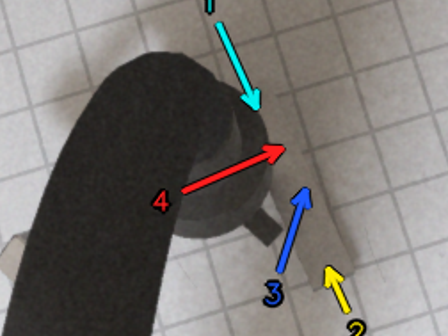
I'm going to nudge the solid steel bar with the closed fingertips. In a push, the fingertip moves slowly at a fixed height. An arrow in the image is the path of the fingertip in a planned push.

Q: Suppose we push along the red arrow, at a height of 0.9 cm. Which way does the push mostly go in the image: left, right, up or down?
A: right

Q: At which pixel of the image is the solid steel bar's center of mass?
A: (290, 184)

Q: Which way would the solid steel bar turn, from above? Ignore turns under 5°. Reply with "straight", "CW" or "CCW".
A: CW
